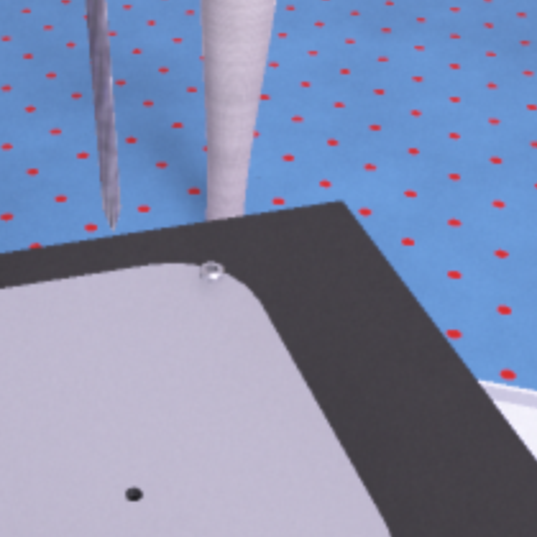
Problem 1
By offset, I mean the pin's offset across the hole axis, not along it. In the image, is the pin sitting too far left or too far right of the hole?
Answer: Left
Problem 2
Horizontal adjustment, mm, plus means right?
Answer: 2.0 mm
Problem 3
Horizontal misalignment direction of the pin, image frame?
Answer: left
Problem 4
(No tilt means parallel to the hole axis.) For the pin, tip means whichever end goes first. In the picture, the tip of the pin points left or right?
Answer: right
